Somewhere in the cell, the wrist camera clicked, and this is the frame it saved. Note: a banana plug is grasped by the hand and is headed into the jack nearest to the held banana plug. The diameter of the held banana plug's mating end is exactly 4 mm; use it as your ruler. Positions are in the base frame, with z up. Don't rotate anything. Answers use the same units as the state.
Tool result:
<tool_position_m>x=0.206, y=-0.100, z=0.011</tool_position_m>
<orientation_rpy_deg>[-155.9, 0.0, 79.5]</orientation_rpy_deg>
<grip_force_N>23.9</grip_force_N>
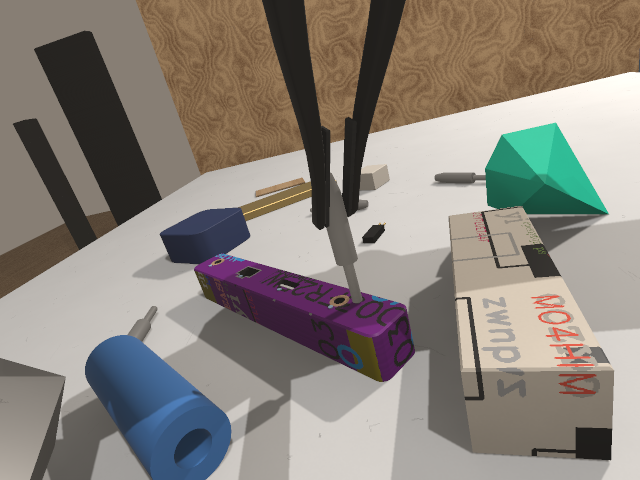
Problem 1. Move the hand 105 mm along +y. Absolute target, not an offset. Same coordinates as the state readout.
x=0.206, y=0.005, z=0.011

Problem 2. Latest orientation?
[-155.9, 0.0, 79.5]

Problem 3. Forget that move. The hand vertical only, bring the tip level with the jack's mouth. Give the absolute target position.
x=0.206, y=-0.100, z=0.011
